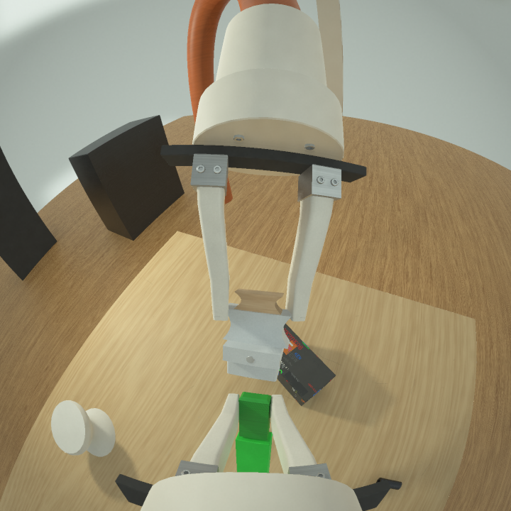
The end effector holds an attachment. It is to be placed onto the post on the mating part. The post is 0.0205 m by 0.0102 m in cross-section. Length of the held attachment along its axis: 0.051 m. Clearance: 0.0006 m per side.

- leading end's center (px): (254, 369)
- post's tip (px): (255, 395)
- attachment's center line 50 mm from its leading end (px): (259, 294)
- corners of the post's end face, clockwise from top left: (244, 391), (268, 394), (266, 399), (242, 396)
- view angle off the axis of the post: 54°
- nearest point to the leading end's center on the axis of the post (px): (256, 368)
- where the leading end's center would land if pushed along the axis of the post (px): (253, 397)
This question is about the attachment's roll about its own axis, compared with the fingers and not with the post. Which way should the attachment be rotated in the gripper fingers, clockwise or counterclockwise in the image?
Counterclockwise
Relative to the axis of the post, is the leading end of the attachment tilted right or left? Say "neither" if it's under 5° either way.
neither
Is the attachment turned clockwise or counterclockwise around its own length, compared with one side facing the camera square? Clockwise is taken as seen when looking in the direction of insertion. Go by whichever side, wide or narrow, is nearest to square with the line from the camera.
clockwise
